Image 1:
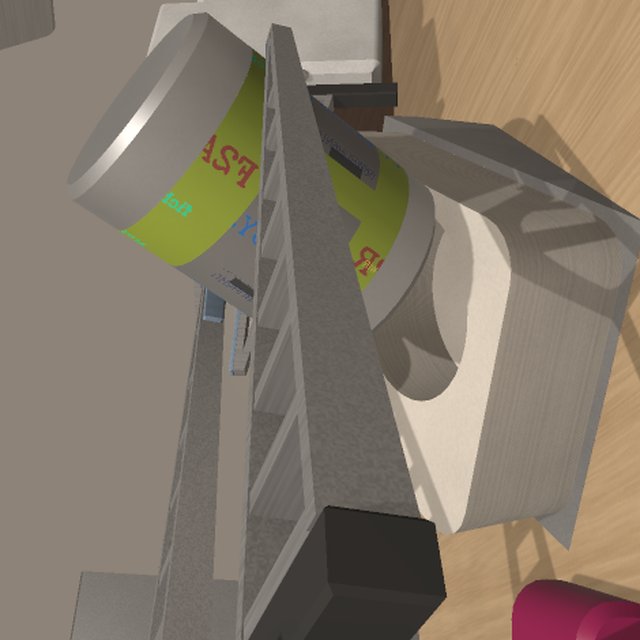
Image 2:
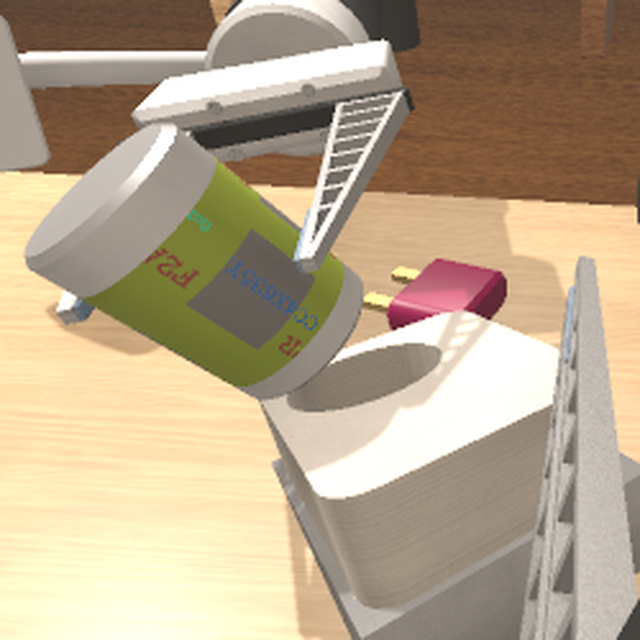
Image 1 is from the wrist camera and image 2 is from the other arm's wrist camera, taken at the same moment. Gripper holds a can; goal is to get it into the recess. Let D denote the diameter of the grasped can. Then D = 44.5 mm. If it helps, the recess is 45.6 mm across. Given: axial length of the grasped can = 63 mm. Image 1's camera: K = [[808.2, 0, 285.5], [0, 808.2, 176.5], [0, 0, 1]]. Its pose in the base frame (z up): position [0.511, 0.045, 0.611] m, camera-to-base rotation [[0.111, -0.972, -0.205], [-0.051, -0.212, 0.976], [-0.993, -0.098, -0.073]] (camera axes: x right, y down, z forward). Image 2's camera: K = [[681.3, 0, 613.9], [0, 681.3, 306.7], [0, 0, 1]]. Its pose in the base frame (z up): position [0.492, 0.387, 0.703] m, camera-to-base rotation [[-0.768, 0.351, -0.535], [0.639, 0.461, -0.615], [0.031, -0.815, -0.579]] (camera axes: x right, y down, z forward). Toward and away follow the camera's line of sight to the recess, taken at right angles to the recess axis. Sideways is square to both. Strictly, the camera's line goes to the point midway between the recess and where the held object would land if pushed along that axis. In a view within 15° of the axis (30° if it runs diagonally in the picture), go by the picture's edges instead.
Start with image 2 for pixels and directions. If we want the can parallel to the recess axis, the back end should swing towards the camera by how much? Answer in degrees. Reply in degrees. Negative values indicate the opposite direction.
-16

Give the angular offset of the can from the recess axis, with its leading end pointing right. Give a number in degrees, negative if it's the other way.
30
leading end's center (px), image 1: (366, 269)
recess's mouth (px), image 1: (408, 301)
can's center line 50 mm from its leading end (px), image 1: (183, 137)
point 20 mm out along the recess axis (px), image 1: (332, 306)
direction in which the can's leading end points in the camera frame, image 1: [0.76, 0.56, 0.32]
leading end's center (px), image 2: (309, 335)
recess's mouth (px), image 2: (366, 374)
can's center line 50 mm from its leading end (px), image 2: (147, 223)
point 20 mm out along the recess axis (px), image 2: (346, 312)
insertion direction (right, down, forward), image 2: [0.18, 0.93, 0.32]
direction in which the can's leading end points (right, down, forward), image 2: [0.48, 0.57, 0.67]
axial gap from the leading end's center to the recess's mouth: 15.8 mm
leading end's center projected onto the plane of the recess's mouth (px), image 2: (326, 383)
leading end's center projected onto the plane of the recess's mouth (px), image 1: (427, 266)

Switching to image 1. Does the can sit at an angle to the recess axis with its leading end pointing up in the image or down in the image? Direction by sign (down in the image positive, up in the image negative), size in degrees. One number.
34

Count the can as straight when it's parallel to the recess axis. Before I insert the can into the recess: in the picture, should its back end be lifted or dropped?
Dropped
